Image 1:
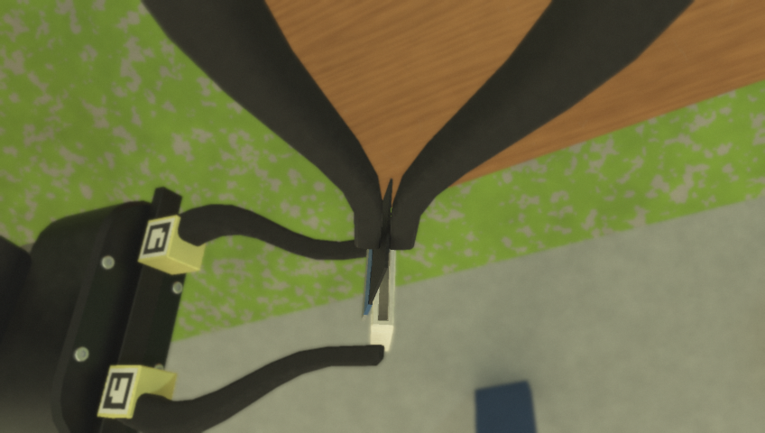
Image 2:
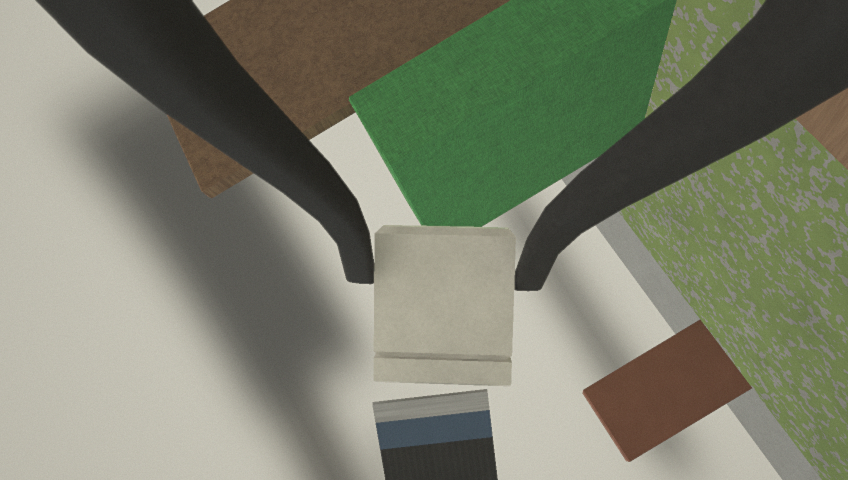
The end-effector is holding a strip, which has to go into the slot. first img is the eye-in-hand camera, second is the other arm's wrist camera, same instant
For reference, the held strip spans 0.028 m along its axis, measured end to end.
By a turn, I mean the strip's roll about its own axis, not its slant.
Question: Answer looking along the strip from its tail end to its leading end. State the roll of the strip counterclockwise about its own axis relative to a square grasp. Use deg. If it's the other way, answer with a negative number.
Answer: -2
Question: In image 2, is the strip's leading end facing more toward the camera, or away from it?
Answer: Toward
